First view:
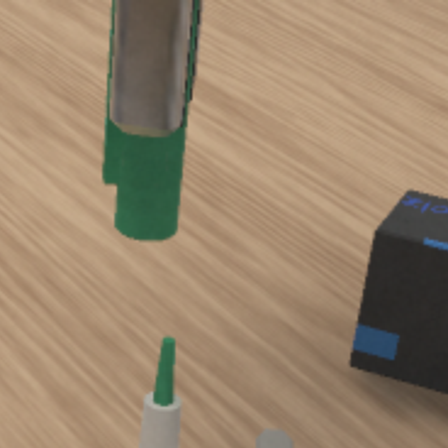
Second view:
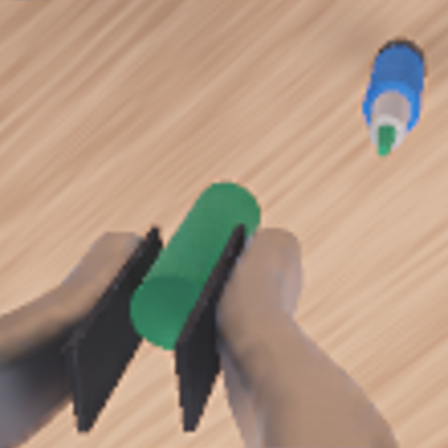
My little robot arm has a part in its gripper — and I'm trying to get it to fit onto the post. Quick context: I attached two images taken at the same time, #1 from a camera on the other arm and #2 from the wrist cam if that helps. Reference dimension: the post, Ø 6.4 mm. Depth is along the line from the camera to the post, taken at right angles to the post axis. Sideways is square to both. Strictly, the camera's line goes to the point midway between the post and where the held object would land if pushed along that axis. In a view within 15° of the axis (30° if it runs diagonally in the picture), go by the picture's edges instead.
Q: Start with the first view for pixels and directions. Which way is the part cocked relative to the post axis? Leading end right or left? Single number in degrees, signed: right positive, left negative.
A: 0
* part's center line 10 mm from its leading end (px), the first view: (150,166)
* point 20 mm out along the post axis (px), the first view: (181,209)
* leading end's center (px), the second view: (228,212)
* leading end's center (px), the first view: (145,228)
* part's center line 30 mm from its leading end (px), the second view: (183,293)
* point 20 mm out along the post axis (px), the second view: (375,192)

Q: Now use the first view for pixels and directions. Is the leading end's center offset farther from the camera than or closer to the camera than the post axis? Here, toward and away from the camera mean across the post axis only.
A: farther

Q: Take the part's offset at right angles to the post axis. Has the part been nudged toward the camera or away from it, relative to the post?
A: Away from it
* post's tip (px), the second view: (383,151)
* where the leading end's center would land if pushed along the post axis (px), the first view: (142,267)
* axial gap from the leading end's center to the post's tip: 0.0065 m

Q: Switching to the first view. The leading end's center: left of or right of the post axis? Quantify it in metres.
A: left, 0.0050 m

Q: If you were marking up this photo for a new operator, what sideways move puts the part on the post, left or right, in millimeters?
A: Right, 5.0 mm
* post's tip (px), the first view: (168,339)
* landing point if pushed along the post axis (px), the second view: (235,198)

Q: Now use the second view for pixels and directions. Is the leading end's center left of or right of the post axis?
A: left

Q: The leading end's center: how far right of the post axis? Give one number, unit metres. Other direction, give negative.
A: -0.0182
